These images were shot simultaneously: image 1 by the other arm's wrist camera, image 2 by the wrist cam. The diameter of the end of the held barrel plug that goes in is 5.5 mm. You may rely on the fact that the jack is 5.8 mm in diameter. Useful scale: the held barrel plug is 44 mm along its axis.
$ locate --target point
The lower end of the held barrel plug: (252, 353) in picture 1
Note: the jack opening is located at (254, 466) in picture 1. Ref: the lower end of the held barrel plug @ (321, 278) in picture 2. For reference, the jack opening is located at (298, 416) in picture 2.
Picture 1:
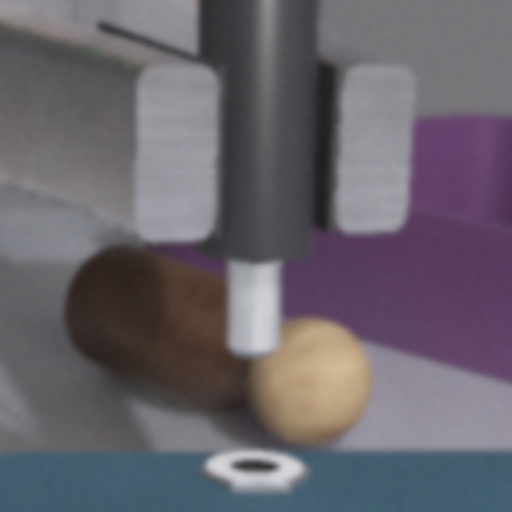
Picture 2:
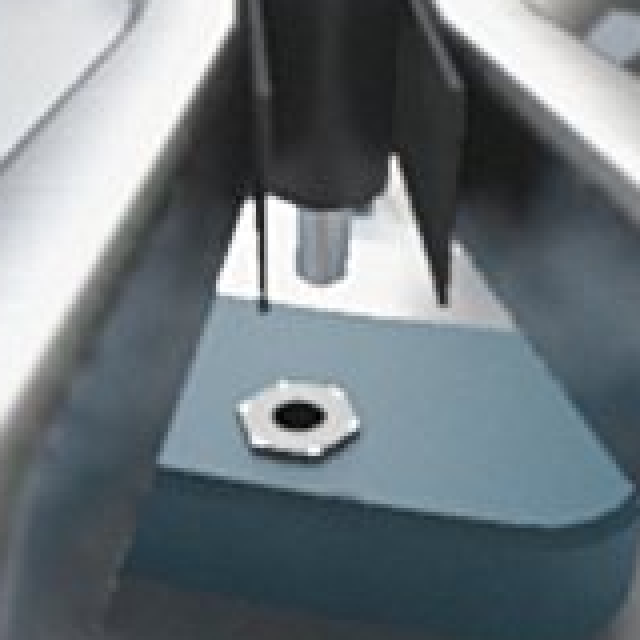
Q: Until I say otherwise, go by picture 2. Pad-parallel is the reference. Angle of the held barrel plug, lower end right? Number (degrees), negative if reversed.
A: 0
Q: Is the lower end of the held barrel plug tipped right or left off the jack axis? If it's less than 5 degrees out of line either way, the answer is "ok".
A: ok
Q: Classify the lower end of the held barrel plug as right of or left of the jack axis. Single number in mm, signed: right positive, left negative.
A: 1.9
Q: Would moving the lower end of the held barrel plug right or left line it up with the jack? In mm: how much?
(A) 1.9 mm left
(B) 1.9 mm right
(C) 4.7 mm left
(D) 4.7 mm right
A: A
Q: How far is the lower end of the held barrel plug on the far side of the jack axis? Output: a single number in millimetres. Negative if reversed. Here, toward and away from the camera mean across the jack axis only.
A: 3.5
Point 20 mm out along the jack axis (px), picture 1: (259, 290)
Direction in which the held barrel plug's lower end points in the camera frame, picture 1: [-0.06, 0.94, 0.34]
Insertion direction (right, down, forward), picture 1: [-0.07, 0.93, 0.36]
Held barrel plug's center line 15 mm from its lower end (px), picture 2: (324, 139)
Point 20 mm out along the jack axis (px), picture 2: (301, 242)
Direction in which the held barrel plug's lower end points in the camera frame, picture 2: [0.02, 0.93, 0.36]
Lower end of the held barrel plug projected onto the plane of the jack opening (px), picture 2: (318, 395)
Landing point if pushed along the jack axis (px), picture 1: (249, 476)
